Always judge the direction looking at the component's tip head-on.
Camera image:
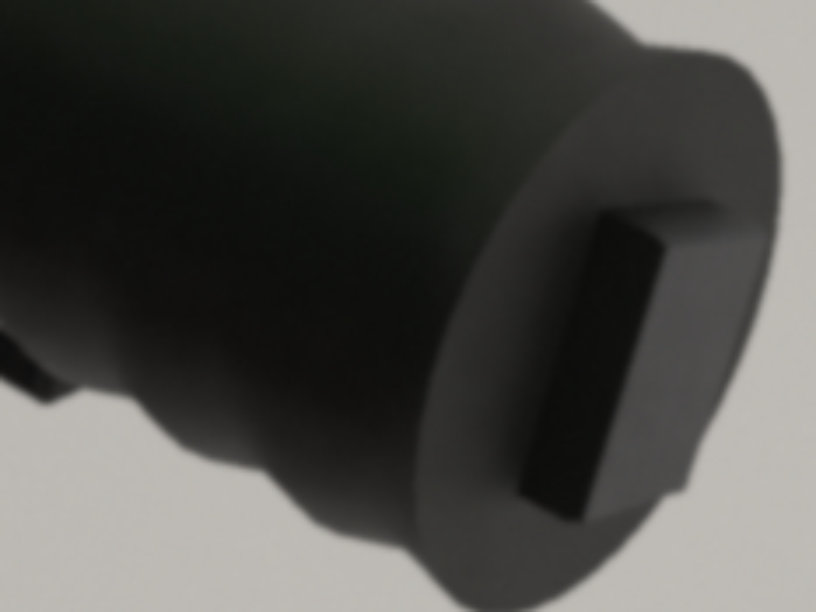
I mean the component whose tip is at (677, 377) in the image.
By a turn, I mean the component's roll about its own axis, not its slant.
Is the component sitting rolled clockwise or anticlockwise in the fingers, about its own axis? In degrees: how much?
Clockwise, 17°

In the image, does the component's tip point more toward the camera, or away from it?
Toward
